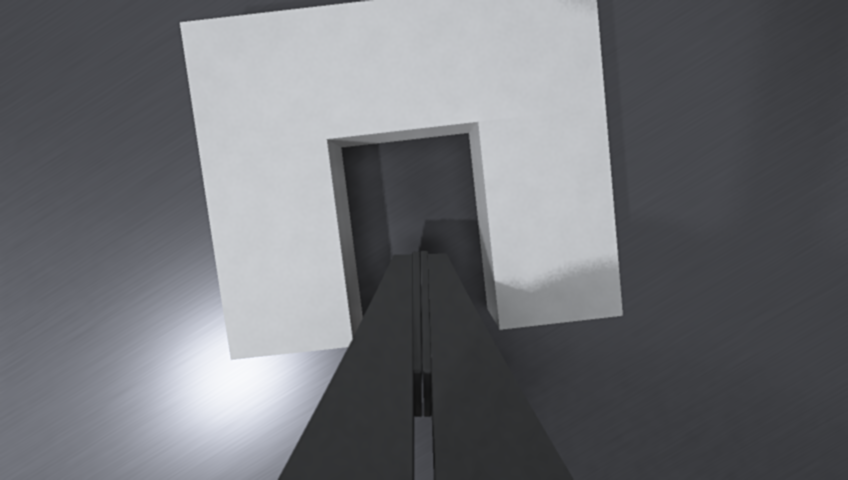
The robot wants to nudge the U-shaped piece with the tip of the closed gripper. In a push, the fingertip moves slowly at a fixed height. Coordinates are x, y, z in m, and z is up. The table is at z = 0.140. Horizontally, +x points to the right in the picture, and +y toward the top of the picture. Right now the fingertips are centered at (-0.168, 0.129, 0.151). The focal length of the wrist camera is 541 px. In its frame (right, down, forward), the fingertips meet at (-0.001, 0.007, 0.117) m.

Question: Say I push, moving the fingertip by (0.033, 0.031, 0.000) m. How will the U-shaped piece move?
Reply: It slides, and turns counterclockwise by about 30° (seen from above).

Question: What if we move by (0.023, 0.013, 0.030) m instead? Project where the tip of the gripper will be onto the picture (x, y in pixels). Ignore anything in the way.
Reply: (565, 224)
